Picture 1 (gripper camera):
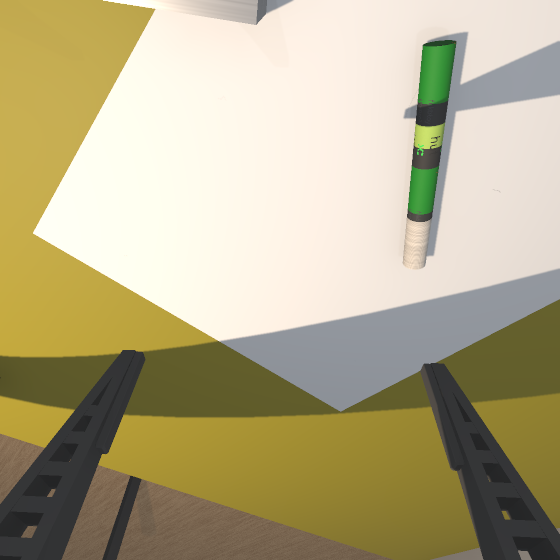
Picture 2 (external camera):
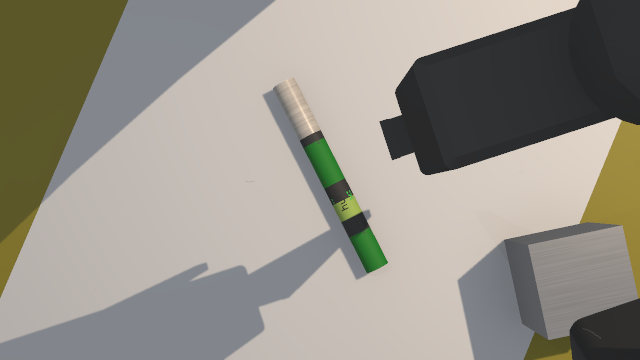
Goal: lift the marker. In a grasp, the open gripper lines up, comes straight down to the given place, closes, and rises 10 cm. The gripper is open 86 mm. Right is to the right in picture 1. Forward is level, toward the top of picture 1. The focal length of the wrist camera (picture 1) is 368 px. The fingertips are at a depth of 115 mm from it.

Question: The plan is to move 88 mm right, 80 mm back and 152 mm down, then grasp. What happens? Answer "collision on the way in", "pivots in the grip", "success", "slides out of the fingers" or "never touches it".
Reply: never touches it

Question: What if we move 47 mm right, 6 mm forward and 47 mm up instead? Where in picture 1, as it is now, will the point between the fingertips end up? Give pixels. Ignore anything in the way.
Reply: (511, 538)

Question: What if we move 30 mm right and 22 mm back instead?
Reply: (368, 402)
